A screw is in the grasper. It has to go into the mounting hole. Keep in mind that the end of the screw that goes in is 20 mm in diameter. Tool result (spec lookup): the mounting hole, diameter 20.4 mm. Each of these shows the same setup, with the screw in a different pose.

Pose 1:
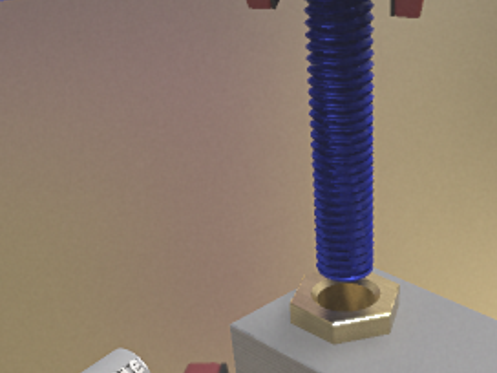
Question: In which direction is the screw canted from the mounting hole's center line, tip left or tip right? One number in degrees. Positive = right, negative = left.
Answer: 0

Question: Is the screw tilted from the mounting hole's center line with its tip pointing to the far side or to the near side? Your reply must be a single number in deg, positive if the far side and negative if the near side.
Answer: 0

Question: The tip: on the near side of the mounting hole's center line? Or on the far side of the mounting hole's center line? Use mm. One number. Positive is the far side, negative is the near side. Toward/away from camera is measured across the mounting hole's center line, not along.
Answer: 0.0

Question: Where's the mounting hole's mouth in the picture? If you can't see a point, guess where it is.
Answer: (345, 293)

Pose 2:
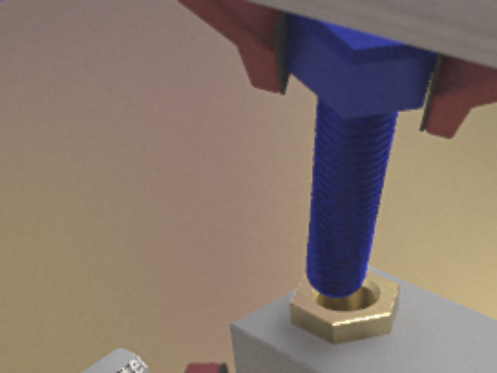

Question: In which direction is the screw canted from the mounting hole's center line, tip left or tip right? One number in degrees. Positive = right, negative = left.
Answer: -5

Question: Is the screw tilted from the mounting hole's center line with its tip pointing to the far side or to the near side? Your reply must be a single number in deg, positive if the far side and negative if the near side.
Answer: 29

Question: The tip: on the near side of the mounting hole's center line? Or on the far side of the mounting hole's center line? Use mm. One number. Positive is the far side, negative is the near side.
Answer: -11.6

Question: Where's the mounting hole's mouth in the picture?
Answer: (345, 293)

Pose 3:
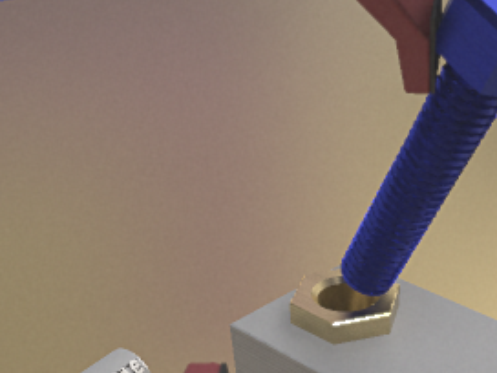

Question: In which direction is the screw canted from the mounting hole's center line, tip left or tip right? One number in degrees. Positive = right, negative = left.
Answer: -21

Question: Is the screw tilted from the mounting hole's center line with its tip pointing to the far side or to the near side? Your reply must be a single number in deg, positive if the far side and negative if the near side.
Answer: 19

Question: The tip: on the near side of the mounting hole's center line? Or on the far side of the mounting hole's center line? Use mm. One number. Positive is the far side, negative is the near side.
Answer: 1.7

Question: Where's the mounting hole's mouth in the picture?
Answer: (345, 293)

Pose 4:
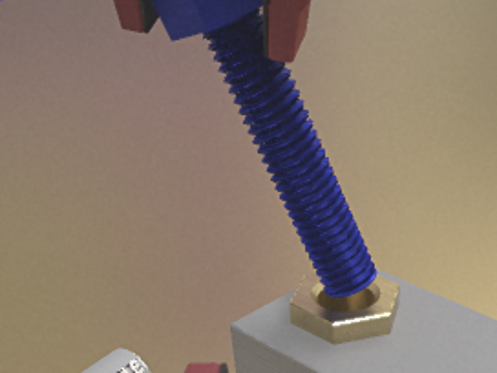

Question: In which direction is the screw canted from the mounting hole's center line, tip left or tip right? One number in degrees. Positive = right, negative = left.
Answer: 21

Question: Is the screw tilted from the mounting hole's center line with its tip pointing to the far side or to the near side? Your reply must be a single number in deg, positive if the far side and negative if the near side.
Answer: -4

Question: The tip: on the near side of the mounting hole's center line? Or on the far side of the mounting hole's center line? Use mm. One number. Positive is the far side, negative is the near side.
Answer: -1.3

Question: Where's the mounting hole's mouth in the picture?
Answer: (345, 293)

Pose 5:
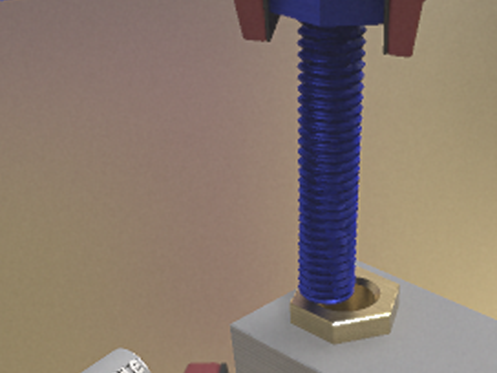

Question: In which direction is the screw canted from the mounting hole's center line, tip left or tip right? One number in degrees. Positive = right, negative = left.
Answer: -3

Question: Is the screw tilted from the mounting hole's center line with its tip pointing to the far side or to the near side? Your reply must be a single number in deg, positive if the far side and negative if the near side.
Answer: 0

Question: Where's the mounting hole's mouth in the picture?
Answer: (345, 293)

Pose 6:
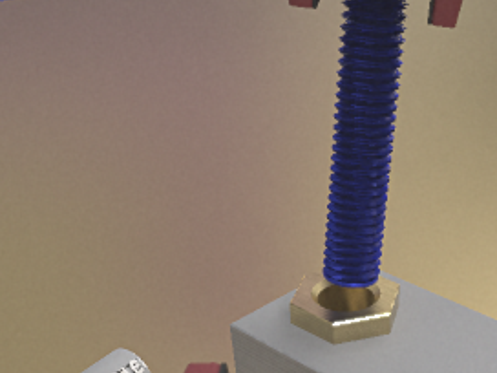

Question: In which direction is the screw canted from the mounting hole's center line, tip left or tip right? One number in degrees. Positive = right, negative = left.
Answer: -6

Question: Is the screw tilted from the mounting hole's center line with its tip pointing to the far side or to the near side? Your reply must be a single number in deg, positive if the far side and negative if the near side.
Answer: -7

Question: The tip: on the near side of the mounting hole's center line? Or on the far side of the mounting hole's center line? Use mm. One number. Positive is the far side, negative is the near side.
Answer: -1.1

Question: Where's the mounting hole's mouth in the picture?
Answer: (345, 293)
